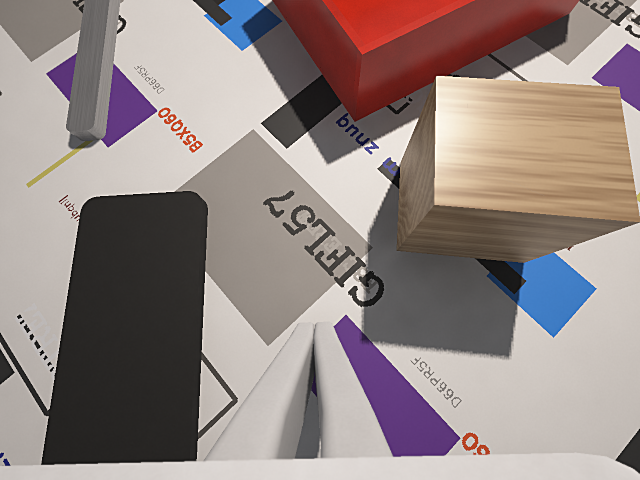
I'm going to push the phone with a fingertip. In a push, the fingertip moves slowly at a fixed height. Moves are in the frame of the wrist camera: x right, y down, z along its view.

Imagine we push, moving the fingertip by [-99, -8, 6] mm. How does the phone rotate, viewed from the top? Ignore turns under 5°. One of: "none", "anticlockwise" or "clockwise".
none
